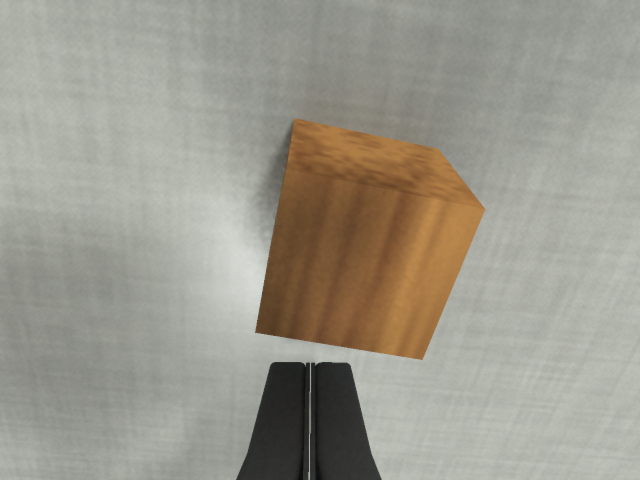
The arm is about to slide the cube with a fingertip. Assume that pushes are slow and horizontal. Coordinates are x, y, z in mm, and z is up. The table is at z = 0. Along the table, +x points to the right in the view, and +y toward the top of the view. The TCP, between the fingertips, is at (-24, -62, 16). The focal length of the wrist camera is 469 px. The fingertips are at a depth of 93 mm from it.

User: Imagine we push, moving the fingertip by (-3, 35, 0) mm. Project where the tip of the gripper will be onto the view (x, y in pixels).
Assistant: (290, 236)

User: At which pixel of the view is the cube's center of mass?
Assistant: (355, 232)

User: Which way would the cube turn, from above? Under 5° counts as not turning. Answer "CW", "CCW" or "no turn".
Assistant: CW
